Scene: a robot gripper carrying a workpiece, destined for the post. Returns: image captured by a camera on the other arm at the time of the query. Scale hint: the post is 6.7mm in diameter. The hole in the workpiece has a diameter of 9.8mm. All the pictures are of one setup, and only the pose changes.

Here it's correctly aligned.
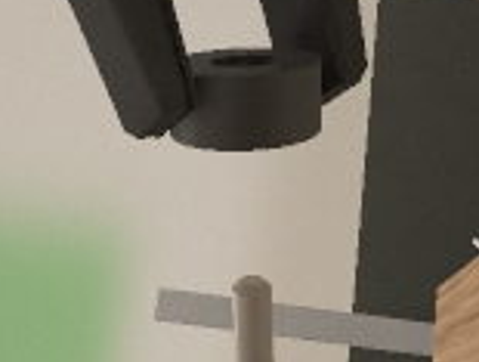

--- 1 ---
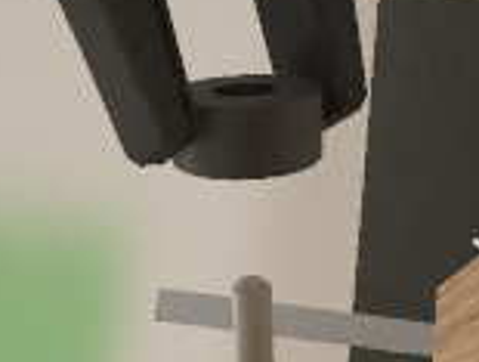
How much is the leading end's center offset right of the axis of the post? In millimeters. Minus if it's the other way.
0

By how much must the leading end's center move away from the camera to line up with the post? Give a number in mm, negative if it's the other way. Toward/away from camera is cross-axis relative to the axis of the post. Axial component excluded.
0

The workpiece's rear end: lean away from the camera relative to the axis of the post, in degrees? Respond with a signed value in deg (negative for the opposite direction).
0.1

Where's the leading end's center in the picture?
[247, 158]

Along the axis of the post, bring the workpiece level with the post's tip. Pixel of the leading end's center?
[251, 280]

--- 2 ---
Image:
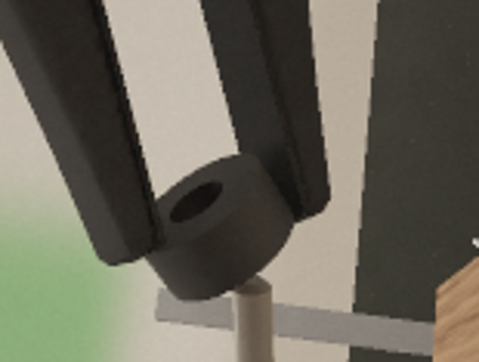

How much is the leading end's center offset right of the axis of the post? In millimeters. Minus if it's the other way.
-3

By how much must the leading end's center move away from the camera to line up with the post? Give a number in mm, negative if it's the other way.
2

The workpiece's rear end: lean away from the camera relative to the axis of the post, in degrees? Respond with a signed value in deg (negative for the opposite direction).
-8.9

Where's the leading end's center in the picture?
[231, 252]

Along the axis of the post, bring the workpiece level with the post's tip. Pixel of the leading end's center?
[233, 285]

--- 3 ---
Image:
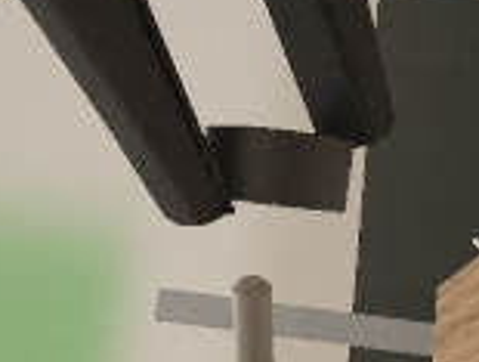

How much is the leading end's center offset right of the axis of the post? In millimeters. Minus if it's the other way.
4

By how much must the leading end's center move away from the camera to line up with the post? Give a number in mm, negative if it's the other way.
1

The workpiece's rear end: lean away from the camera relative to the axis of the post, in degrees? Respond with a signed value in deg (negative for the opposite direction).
19.4

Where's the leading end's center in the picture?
[271, 204]

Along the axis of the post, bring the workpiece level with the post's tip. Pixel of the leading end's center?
[273, 281]

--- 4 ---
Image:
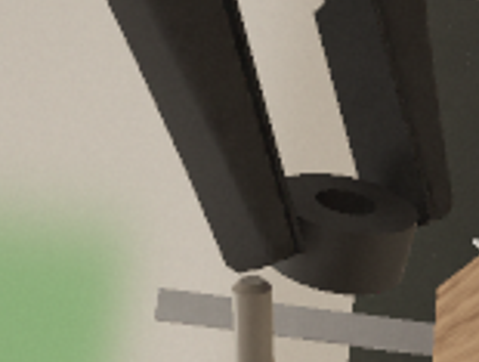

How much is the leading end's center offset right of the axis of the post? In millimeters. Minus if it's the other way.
13

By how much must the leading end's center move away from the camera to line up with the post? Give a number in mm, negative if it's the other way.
-1

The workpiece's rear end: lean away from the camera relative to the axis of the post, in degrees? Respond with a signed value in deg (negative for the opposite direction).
-4.2

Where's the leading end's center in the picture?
[332, 261]

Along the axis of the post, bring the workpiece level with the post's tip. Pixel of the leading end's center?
[332, 275]

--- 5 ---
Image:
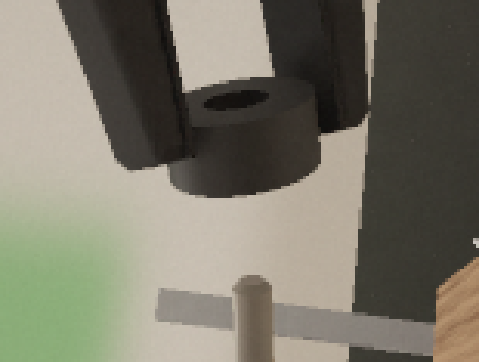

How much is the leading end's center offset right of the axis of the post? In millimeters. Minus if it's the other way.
0

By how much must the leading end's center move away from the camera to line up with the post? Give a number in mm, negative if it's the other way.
4

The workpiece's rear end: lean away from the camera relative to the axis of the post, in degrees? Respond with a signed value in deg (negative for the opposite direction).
-3.2

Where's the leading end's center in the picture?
[245, 168]

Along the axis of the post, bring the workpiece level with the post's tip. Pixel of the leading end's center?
[250, 289]

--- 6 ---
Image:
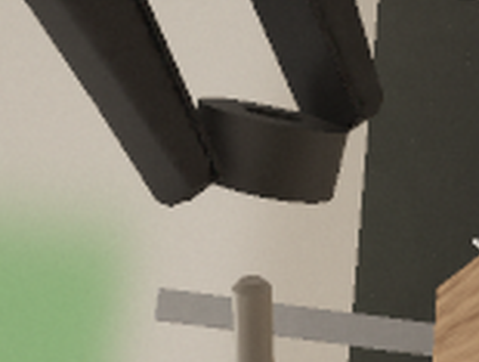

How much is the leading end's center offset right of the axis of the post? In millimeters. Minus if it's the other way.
2

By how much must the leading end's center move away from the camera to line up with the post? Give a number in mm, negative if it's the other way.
2

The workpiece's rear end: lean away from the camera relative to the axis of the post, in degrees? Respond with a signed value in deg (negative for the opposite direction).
6.3

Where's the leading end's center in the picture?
[259, 182]

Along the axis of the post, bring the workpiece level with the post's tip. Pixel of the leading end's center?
[262, 283]
